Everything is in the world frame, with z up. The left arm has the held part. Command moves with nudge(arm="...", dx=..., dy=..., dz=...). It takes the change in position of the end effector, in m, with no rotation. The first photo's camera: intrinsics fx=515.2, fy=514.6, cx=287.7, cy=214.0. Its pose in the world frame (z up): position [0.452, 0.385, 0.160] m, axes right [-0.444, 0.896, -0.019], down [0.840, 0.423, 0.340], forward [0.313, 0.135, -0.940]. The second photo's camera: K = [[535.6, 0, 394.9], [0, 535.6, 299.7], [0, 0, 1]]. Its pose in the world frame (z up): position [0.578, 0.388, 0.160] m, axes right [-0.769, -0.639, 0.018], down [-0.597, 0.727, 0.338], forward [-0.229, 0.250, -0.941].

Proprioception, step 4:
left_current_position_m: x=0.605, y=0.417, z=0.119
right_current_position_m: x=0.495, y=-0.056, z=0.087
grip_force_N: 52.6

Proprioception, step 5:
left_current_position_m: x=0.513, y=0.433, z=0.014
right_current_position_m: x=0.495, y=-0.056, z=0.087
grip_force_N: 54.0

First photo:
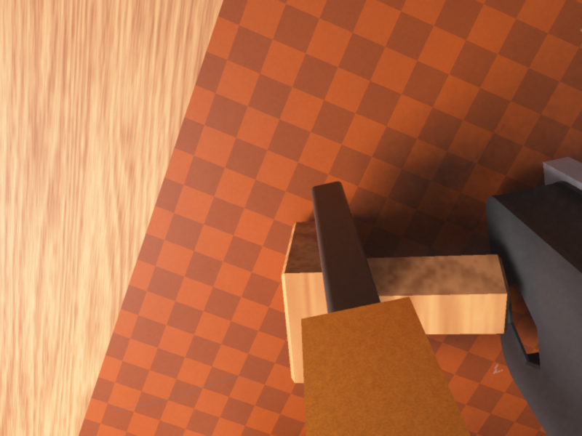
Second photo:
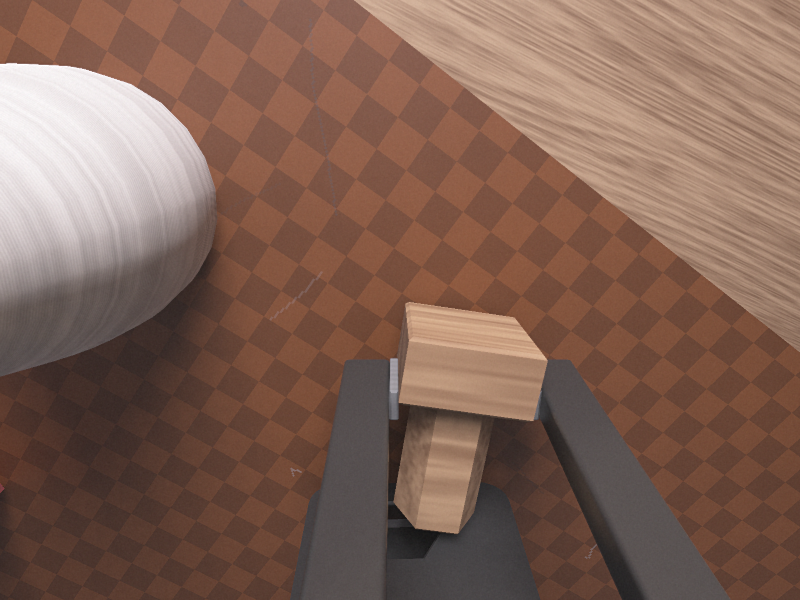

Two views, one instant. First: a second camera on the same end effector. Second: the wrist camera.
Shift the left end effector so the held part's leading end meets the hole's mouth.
nudge(arm="left", dx=0.005, dy=0.010, dz=0.002)
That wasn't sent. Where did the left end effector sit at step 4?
x=0.605, y=0.417, z=0.119
